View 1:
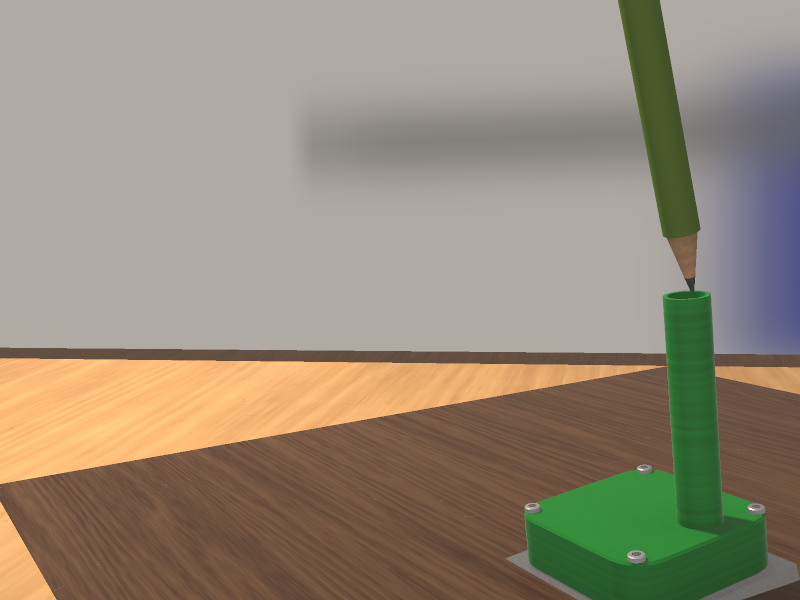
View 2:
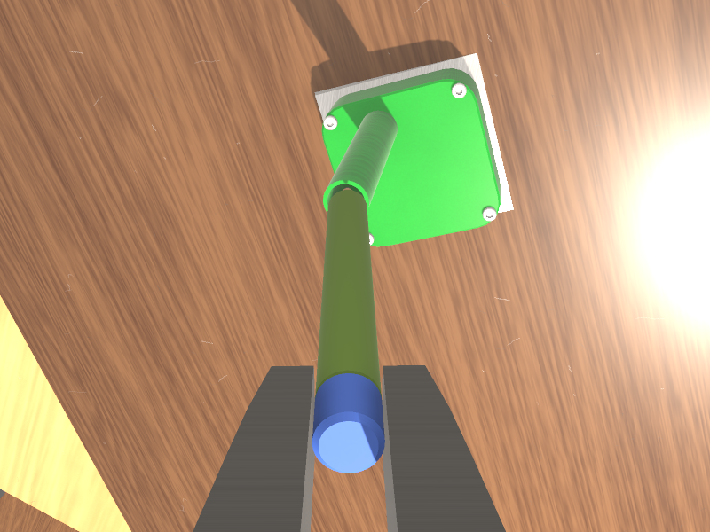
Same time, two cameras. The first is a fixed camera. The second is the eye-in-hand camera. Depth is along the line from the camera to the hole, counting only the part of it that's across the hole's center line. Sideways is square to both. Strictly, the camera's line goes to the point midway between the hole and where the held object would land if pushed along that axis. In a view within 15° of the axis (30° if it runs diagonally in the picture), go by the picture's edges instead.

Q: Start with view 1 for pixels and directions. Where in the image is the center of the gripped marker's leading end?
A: (692, 291)
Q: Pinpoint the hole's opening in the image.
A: (686, 295)
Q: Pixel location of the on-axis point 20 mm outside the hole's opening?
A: (682, 231)
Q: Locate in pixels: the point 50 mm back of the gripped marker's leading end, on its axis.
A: (663, 132)
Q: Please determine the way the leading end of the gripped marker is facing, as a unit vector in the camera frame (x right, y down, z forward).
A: [0.26, 0.92, 0.29]
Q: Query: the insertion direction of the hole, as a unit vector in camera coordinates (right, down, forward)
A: [0.11, 0.98, 0.18]
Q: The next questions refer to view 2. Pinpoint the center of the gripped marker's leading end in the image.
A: (347, 188)
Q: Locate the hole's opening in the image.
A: (346, 201)
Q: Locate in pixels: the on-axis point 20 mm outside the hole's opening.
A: (334, 228)
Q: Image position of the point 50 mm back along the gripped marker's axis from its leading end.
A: (347, 247)
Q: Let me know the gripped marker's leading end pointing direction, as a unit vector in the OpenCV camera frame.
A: [0.00, -0.38, 0.93]
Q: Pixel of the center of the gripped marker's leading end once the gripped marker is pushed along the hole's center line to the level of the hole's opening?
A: (348, 186)
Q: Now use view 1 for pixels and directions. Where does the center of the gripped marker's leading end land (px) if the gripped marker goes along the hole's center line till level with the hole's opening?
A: (692, 297)
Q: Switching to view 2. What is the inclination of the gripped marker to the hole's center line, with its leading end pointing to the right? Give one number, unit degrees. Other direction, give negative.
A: -7
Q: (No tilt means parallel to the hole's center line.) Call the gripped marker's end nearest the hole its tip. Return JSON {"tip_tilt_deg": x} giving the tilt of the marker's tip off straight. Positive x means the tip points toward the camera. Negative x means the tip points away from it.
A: {"tip_tilt_deg": -9}
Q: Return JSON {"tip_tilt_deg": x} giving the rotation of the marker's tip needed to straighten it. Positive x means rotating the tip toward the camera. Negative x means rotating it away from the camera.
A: {"tip_tilt_deg": 9}
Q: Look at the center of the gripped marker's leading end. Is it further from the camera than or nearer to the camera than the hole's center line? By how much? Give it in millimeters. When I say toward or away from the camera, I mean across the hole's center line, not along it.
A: nearer, 5.3 mm
